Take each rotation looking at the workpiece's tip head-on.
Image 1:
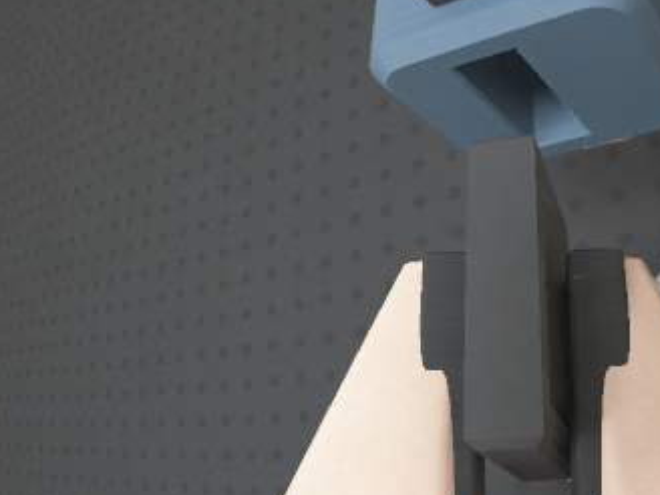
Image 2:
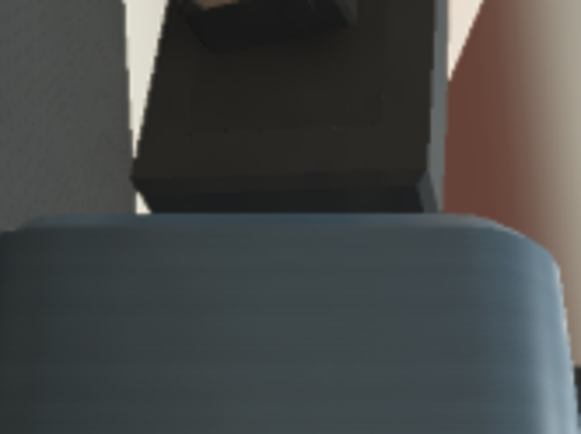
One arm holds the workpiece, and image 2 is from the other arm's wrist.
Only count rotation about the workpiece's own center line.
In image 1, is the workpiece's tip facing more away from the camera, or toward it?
Away
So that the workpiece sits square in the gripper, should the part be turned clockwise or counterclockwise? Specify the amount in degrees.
12° counterclockwise
